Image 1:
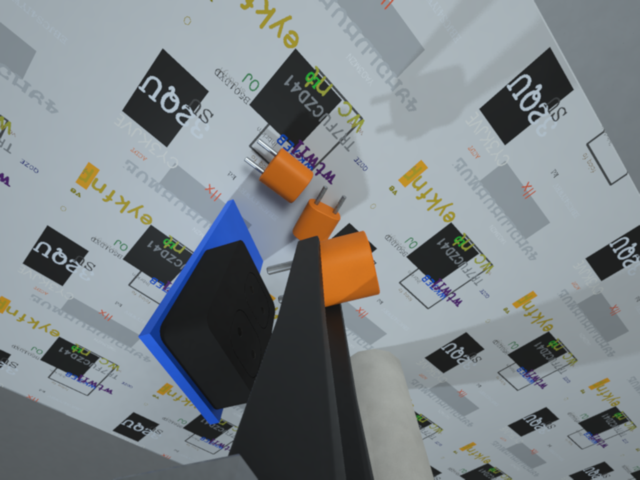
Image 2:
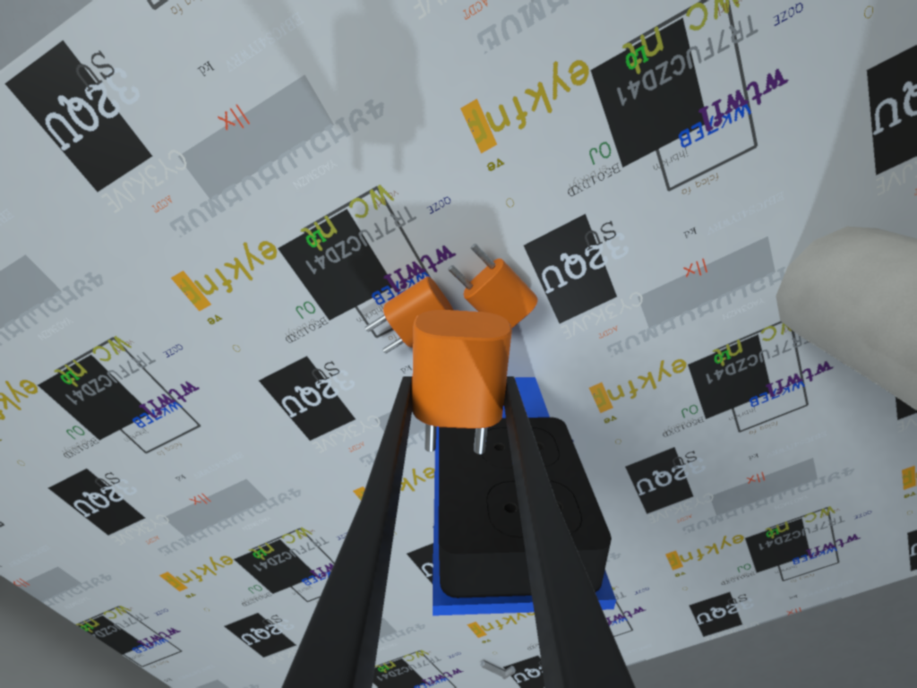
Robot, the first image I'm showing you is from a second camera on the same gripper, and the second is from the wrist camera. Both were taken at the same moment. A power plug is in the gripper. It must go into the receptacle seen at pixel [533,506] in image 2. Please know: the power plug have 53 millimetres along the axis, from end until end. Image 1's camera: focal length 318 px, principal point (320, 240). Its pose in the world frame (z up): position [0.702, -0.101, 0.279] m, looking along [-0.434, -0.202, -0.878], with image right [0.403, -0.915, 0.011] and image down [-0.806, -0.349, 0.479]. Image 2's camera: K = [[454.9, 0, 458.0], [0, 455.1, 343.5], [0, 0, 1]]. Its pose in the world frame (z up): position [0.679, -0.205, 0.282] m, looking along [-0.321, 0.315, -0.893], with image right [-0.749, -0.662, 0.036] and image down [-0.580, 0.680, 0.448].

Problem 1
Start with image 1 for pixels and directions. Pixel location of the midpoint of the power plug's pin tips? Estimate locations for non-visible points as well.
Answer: (273, 285)
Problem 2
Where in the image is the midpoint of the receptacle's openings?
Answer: (247, 343)
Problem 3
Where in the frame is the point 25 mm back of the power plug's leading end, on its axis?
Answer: (319, 274)
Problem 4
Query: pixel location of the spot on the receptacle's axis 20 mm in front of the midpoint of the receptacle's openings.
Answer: (279, 335)
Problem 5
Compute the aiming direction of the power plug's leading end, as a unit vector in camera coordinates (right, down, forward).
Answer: [-0.97, 0.24, 0.08]
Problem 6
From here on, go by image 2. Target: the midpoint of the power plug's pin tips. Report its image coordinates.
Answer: (454, 450)
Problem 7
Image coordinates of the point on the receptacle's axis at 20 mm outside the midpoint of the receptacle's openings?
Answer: (536, 469)
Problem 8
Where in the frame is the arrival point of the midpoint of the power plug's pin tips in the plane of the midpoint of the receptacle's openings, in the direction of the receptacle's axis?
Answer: (455, 505)
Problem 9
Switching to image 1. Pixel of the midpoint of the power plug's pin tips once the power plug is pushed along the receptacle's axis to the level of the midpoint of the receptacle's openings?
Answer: (223, 299)
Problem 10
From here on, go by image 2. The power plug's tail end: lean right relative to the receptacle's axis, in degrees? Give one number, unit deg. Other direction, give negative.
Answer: 3
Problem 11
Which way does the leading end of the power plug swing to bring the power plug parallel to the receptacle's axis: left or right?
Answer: right
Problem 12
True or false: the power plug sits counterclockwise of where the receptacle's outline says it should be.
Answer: False.
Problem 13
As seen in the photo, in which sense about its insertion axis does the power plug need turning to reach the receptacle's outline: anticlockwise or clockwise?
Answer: anticlockwise
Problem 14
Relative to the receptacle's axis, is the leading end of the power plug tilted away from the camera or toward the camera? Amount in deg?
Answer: 2° toward
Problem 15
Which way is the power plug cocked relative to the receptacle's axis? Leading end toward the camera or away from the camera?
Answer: toward
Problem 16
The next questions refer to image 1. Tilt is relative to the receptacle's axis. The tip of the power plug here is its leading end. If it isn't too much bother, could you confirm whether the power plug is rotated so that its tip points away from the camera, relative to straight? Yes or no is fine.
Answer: No
